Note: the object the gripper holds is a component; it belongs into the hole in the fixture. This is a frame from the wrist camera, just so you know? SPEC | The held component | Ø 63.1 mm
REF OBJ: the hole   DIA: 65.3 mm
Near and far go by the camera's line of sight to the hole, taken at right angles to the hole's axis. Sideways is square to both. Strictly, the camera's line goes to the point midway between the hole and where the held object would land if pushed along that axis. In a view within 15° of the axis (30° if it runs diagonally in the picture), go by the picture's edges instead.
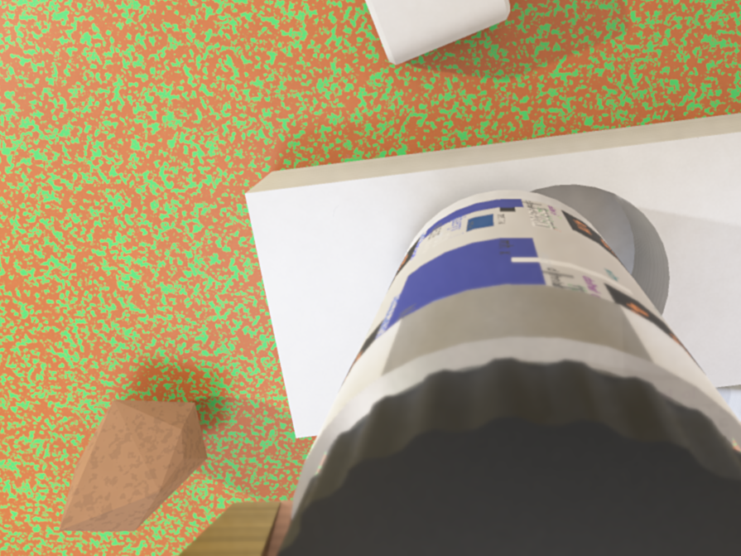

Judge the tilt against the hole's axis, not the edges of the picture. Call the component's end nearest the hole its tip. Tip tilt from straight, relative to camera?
6° away from the camera.
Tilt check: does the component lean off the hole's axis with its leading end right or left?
Right
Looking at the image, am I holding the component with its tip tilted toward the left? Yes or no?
No
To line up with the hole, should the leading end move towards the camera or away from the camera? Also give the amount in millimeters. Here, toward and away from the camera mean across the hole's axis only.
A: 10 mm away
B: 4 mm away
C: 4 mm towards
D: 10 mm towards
A
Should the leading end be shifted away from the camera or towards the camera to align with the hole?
Away
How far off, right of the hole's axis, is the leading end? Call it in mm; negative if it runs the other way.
-15
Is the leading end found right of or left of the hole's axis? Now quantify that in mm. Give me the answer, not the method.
15 mm left
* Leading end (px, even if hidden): [506, 296]
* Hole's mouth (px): [561, 291]
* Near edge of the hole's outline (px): [509, 201]
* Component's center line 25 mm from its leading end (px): [509, 331]
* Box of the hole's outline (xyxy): [453, 184, 668, 387]
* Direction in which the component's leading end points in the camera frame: [0.12, -0.25, 0.96]
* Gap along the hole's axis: 6 mm
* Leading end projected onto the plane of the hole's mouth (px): [502, 289]
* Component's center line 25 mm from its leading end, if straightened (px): [523, 334]
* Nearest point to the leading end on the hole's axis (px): [566, 298]
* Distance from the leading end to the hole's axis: 18 mm
